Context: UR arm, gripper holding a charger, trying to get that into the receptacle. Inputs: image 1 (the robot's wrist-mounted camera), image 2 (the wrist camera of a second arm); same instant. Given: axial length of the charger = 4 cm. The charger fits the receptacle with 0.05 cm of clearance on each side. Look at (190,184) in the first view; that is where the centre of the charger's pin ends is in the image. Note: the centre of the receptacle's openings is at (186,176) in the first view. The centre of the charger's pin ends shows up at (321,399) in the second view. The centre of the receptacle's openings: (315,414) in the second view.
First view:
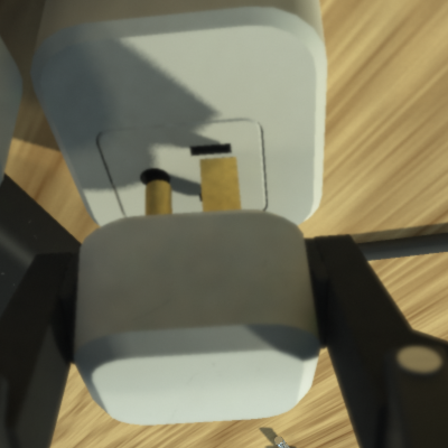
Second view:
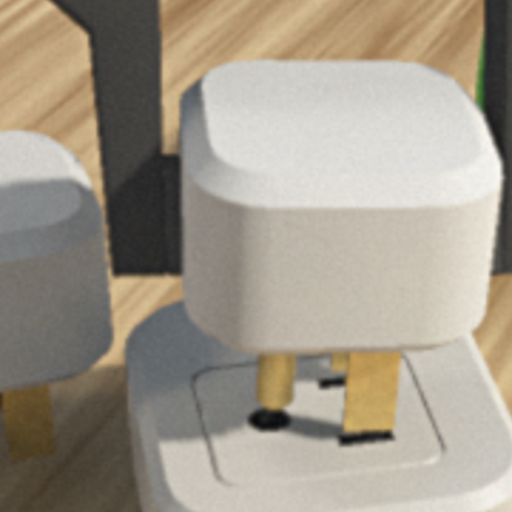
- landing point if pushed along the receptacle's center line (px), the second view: (321,413)
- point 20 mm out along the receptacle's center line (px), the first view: (183,267)
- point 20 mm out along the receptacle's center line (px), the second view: (313,279)
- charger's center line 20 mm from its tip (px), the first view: (195,278)
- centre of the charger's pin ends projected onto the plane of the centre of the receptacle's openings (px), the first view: (190,175)
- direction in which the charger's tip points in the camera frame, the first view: [-0.05, -0.86, 0.51]

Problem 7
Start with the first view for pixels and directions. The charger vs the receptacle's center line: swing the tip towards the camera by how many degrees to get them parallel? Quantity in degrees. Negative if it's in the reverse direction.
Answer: -1.1

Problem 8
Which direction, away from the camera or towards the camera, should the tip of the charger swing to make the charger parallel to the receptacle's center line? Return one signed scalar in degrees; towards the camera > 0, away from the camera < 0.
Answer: -1.1

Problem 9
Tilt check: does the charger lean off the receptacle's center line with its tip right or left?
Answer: left

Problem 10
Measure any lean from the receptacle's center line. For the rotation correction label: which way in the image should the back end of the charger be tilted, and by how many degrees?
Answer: Left, 3.5°

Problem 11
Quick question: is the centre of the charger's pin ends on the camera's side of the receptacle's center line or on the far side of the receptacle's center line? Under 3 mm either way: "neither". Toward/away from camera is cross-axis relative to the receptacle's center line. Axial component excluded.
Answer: neither

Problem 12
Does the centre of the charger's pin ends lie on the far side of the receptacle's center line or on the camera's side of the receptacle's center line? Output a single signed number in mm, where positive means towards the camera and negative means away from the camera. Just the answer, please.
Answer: 0

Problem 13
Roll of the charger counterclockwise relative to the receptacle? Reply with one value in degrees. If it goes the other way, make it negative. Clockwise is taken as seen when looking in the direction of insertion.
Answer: -4.6

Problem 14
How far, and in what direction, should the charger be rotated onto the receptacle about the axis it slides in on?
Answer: 4.6 degrees counterclockwise
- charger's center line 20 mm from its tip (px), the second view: (329,264)
